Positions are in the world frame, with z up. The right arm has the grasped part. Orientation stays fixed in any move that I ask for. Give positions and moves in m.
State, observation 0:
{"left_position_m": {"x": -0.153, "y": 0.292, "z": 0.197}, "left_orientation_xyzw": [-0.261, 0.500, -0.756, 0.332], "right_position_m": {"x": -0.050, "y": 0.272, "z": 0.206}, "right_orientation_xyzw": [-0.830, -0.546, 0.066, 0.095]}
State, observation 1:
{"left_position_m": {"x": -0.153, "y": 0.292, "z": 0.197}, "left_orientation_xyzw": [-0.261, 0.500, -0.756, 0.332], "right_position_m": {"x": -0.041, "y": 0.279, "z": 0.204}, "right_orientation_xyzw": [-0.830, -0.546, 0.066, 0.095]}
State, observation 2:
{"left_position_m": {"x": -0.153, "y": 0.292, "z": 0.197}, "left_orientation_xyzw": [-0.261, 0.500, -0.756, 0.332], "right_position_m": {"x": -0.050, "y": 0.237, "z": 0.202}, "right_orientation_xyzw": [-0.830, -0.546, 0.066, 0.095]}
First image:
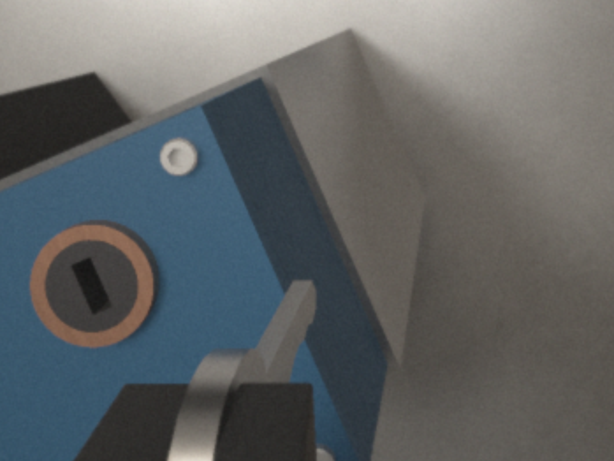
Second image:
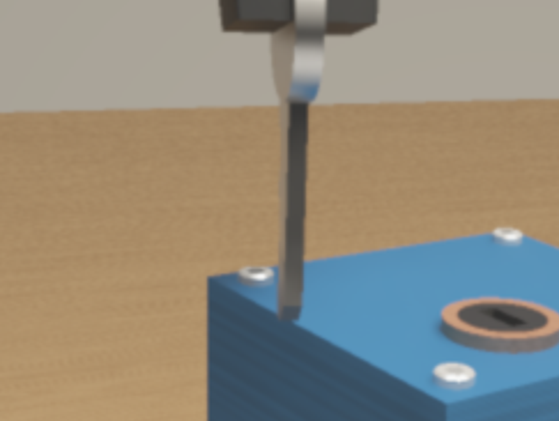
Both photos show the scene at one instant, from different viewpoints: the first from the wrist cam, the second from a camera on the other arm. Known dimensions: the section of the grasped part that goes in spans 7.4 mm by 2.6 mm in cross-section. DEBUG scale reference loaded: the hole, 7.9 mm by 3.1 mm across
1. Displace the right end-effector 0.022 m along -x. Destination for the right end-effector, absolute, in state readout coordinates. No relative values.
{"x": -0.072, "y": 0.237, "z": 0.202}
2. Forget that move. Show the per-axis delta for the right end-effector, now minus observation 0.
{"x": 0.000, "y": -0.035, "z": -0.004}
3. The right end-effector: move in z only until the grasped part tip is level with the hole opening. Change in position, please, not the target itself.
{"x": 0.000, "y": 0.000, "z": 0.000}
